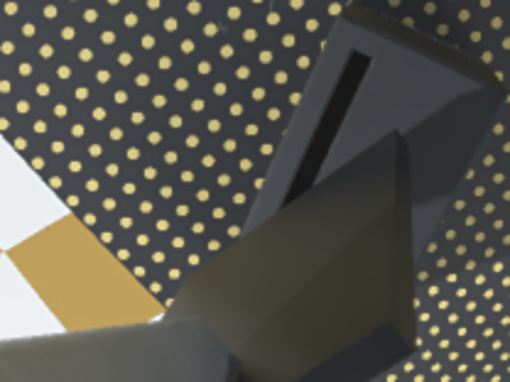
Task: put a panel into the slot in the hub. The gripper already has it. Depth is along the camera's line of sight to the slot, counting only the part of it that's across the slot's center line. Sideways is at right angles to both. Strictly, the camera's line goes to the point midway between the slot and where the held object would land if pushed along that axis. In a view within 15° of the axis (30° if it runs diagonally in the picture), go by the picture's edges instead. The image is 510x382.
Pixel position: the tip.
(292, 213)
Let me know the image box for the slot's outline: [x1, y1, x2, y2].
[252, 49, 372, 279]
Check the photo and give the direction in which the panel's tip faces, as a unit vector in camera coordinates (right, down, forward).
[0.04, -0.36, 0.93]
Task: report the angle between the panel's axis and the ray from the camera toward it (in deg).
19.7
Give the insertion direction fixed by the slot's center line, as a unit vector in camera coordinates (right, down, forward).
[0.04, -0.37, 0.93]
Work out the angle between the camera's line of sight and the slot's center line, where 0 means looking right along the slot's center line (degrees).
16.9
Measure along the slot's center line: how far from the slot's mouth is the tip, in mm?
13 mm
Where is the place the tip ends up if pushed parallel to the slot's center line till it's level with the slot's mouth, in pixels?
(299, 196)
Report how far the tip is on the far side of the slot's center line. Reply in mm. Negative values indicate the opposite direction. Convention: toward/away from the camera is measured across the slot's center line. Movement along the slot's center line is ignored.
7
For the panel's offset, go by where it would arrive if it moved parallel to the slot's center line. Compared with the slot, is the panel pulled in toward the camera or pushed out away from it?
Pushed out
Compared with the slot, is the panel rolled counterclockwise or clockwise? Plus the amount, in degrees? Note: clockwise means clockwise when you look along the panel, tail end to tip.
28.7° clockwise
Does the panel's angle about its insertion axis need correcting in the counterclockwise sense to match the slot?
Yes.
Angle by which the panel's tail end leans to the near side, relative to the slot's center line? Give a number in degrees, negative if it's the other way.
0.7
